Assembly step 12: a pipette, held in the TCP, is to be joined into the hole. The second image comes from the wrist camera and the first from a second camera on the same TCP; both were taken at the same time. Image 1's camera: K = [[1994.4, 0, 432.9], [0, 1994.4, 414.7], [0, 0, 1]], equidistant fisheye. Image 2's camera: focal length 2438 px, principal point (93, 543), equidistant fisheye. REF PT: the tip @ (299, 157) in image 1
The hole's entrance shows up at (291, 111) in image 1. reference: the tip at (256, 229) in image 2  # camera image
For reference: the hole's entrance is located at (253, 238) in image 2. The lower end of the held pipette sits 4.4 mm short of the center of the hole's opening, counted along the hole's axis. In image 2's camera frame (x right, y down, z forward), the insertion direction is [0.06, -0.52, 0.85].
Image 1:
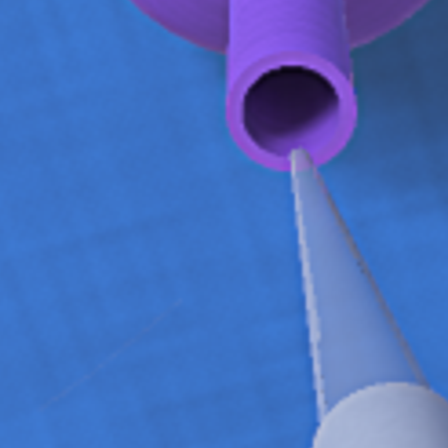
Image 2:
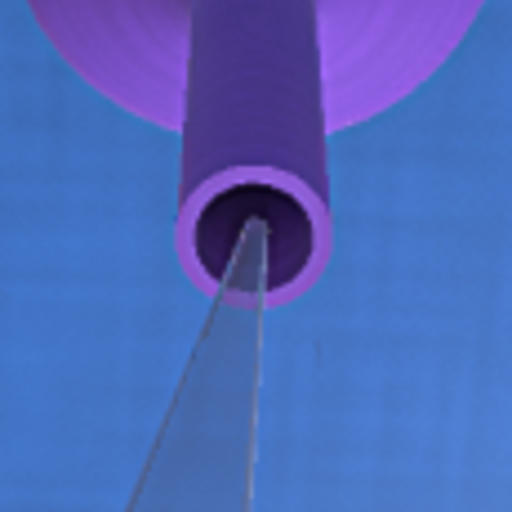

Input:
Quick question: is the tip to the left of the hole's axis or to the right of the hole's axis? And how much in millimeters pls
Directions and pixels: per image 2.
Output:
0.2 mm right
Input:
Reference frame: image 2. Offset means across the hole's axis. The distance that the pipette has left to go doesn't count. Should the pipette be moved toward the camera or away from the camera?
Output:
away from the camera
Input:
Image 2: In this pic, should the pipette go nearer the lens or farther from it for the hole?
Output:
Farther
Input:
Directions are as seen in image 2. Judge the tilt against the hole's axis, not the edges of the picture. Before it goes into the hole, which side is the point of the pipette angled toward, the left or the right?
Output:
It's angled toward the right.
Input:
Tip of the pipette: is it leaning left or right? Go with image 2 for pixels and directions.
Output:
Right.
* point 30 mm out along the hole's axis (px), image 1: (298, 255)
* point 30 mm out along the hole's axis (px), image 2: (253, 430)
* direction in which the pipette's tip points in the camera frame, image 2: [0.15, -0.51, 0.84]
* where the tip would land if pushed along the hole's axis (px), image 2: (256, 205)
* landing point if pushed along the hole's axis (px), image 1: (298, 138)
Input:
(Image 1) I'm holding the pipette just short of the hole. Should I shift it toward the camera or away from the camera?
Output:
I should shift it toward the camera.
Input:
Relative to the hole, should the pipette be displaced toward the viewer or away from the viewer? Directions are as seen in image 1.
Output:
Toward the viewer
